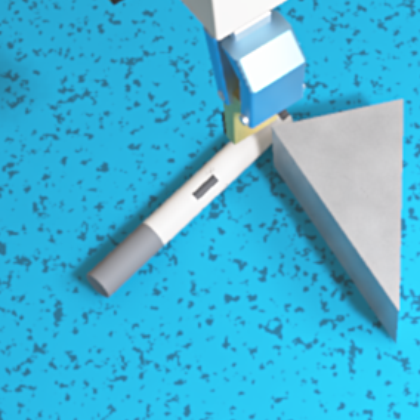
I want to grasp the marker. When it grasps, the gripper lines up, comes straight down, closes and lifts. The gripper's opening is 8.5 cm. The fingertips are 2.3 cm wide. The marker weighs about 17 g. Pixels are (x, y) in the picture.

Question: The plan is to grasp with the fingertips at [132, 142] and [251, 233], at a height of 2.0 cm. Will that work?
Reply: No.
